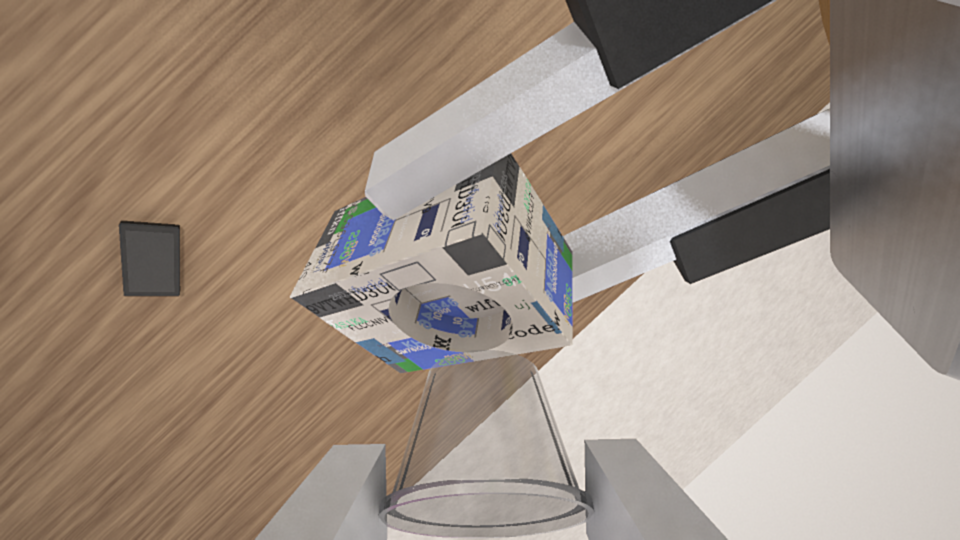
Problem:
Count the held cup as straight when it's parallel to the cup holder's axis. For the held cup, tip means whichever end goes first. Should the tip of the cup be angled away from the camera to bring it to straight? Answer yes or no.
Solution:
no

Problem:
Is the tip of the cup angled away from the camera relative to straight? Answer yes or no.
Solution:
yes

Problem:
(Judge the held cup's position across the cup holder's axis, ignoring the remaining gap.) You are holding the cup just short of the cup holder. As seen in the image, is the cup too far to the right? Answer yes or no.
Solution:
Yes

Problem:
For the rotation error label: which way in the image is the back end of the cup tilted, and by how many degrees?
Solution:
Right, 8°

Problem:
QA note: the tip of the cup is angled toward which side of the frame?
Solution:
Left

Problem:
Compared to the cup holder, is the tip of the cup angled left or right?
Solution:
Left.
